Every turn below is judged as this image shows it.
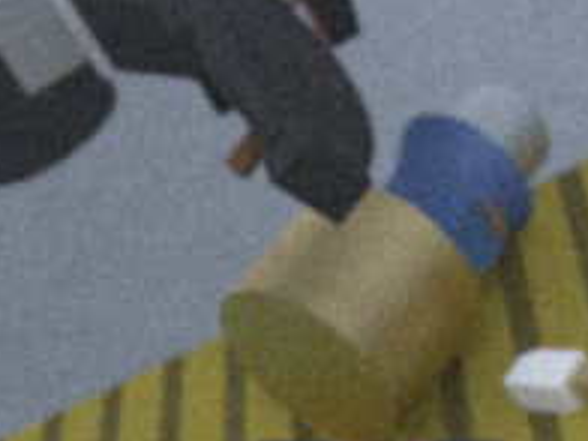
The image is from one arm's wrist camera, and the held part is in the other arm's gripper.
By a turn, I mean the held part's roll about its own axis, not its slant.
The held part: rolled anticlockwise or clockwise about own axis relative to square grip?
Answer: Anticlockwise

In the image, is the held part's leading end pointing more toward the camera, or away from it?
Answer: Toward
